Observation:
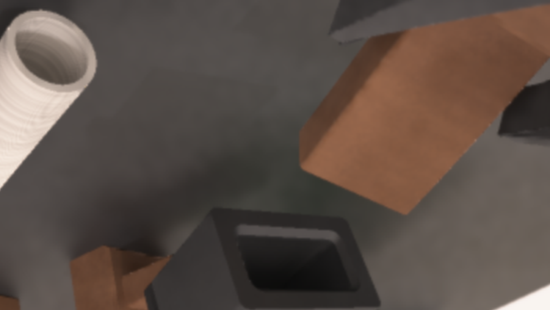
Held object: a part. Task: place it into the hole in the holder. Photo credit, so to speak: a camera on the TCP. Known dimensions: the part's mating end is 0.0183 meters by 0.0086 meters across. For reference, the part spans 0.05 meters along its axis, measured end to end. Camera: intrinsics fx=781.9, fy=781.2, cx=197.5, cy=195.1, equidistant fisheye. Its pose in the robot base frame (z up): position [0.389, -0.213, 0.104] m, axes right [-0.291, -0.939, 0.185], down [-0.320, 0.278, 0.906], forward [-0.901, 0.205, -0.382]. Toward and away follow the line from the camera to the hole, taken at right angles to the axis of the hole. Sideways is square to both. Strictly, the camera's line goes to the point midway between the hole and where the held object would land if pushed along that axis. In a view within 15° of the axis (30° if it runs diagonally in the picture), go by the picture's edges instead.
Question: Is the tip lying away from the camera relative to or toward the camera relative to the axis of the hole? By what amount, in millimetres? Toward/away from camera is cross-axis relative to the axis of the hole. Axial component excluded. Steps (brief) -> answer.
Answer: Tip at [354, 172], hole at [299, 259]
Gap along the axis ≈ 12.5 mm
Pushed straight in, it lands at [306, 221]
Its miss has a component of 31.0 px away from the camera
Scale that way ≈ 4.23 px/mm
Offset = 31.0 / 4.23 = 7.3 mm
=> 7.3 mm away
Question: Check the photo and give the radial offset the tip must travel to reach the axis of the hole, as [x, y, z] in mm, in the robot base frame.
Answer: [4.1, 1.9, 6.6]
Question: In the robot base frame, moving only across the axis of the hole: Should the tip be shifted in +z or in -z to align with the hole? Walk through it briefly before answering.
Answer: Move down in the image ≈ 3.2 mm, along [-0.31, -0.48, 0.82]
Move away from the camera ≈ -7.3 mm, along [-0.69, -0.48, -0.54]
z: 3.2 × 0.82 + -7.3 × -0.54 = 6.6 mm
=> +z
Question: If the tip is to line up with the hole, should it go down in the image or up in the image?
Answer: down
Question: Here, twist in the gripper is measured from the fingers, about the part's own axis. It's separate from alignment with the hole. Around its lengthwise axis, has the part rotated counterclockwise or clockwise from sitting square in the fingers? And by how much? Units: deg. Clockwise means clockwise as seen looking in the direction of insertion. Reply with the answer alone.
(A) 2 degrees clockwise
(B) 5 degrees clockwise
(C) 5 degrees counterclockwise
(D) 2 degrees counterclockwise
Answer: A
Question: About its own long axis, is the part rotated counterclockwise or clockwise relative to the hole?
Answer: clockwise
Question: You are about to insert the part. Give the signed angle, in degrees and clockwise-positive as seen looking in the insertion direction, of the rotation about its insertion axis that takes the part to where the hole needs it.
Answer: -24°
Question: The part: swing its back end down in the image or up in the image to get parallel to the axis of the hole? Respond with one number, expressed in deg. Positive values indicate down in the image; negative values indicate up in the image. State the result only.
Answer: 3
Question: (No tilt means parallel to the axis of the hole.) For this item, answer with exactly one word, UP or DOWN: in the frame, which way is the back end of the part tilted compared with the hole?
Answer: UP
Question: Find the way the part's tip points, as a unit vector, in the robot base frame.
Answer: [-0.66, 0.71, 0.24]
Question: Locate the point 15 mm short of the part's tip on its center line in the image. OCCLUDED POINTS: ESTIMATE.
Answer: [415, 99]
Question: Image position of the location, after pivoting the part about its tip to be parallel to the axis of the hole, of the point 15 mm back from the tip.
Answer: [419, 104]
